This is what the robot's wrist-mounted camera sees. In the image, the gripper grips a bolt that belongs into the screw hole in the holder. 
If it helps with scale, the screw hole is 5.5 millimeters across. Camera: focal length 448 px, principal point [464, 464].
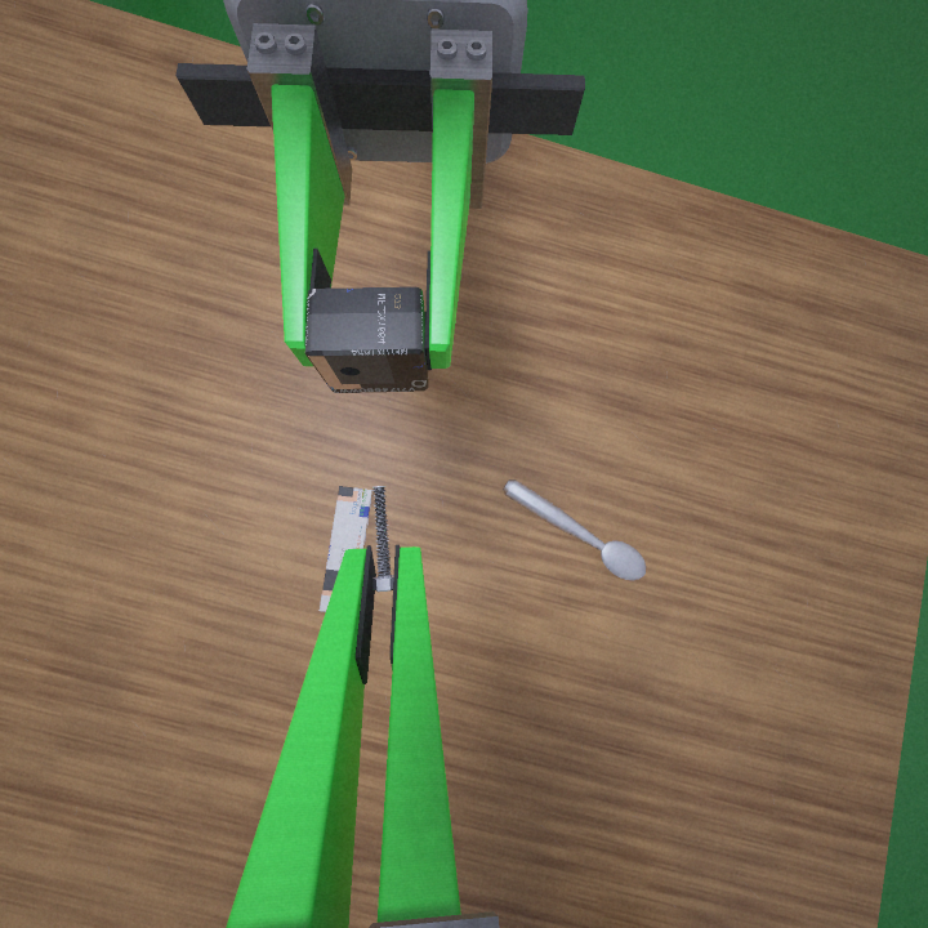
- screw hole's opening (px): [350, 371]
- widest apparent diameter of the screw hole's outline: 20 px
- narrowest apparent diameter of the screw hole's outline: 8 px
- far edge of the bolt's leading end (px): [378, 486]
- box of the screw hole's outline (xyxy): [340, 367, 360, 375]
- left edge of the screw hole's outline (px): [340, 371]
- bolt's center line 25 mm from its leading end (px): [384, 577]
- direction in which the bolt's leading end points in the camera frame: [-0.08, -0.99, 0.09]
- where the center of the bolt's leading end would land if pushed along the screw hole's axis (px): [379, 381]
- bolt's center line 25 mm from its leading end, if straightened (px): [378, 578]
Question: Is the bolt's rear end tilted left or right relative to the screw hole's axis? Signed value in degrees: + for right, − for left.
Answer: 4
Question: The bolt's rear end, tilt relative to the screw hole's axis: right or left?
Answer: right
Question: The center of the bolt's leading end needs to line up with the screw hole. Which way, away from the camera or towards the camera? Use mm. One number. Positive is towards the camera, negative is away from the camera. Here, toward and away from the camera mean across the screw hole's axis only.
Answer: 5.7
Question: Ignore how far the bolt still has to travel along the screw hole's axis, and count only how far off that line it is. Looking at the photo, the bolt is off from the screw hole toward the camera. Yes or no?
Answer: No
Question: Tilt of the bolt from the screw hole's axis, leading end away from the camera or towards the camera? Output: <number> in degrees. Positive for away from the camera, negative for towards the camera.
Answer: -7
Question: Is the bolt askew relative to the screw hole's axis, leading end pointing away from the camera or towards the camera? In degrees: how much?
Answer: towards, 7 degrees
